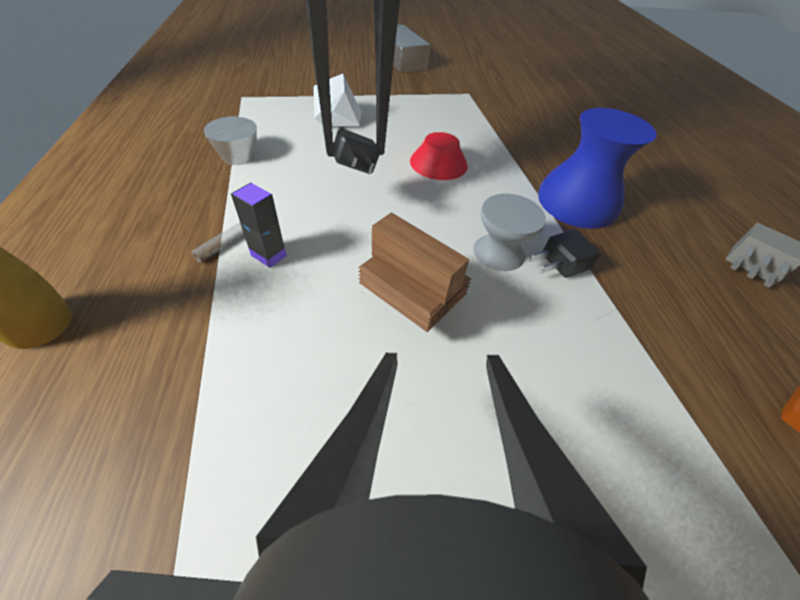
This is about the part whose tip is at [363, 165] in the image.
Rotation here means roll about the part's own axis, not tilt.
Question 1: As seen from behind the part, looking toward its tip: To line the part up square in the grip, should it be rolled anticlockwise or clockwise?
Clockwise

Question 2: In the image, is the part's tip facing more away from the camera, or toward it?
Toward
